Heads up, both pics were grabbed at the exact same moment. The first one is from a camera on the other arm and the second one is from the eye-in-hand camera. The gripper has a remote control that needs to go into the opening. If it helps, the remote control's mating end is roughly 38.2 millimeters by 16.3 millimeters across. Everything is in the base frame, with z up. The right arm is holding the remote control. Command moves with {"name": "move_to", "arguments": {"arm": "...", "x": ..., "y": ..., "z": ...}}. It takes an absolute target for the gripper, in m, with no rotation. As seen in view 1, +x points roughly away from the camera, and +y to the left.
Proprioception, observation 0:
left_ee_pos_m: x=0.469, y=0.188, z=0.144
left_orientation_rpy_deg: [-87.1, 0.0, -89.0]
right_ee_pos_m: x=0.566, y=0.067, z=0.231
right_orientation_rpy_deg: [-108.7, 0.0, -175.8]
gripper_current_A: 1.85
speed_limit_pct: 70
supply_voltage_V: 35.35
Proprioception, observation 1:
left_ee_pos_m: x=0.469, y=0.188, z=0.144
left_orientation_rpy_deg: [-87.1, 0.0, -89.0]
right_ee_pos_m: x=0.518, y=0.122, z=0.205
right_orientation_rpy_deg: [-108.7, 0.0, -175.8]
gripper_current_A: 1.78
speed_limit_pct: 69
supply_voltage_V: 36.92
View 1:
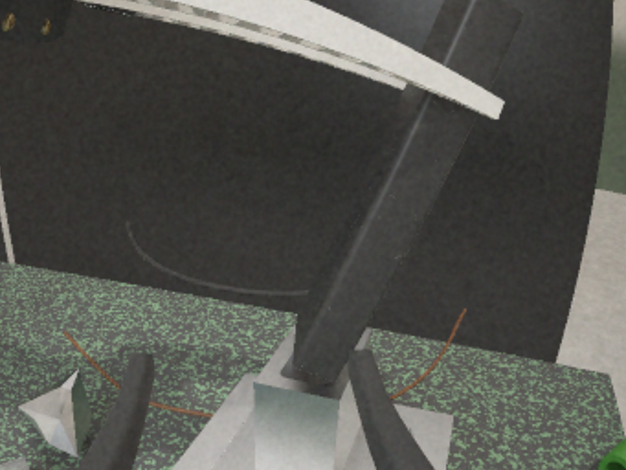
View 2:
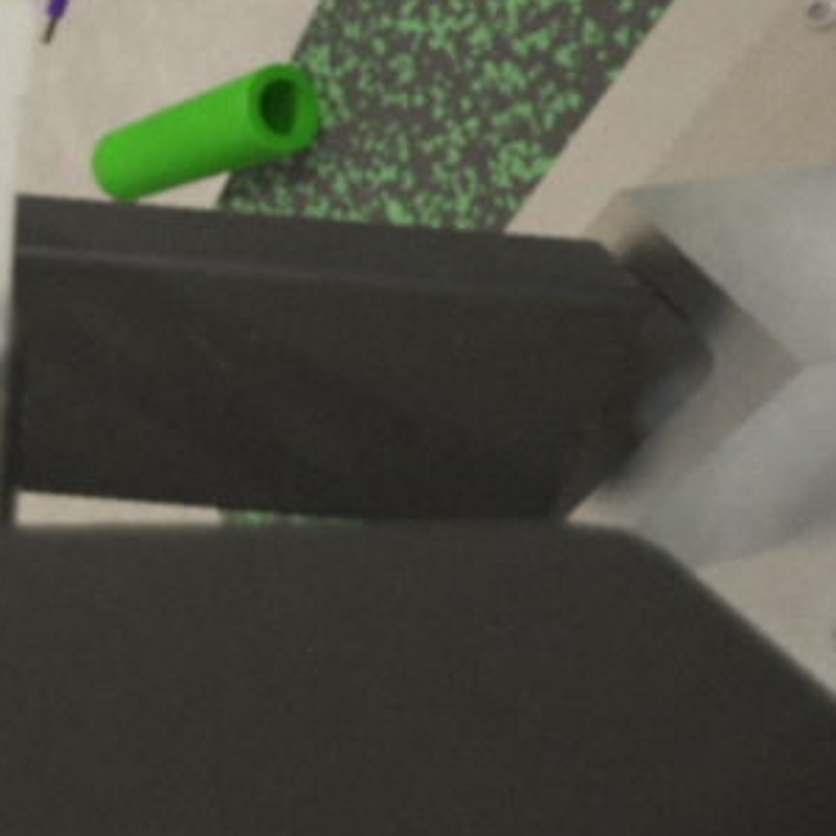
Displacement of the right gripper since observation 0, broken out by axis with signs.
x=-0.048, y=0.055, z=-0.026
